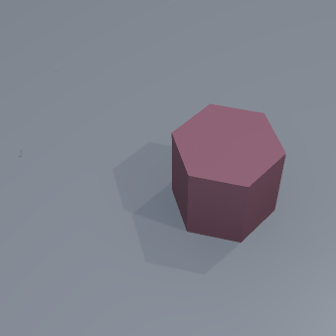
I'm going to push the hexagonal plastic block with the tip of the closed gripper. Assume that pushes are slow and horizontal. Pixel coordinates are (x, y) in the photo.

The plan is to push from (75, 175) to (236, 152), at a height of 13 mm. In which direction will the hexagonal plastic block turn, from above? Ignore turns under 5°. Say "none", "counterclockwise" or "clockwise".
clockwise
